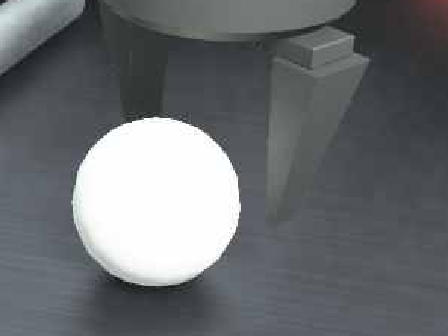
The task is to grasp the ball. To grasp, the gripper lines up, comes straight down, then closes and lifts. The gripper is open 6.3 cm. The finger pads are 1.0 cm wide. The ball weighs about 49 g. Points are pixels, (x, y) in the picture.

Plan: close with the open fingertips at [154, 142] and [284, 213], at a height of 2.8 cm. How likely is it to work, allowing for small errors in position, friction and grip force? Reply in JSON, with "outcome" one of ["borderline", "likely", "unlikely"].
{"outcome": "unlikely"}
